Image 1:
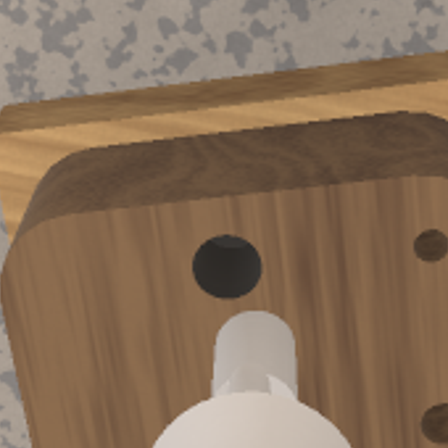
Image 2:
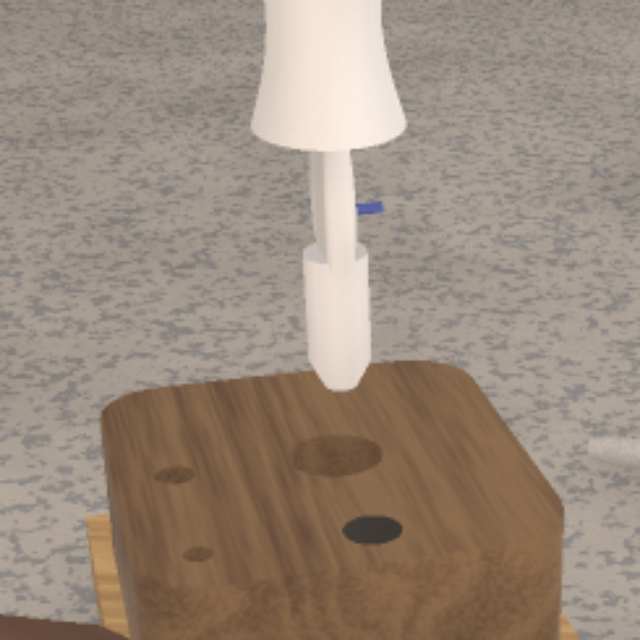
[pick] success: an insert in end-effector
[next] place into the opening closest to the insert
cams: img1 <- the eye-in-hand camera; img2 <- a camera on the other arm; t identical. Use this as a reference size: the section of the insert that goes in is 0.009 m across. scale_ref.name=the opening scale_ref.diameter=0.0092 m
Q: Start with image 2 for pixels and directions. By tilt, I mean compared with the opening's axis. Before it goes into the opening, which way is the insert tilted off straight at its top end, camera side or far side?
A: Camera side
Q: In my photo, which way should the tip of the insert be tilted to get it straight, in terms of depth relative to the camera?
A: Toward the camera
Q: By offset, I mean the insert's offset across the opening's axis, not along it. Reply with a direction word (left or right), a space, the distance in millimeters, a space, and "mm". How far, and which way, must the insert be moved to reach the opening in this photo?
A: right 4.0 mm
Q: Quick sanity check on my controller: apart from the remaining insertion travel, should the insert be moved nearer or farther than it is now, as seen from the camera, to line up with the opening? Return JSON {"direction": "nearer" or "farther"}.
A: {"direction": "farther"}
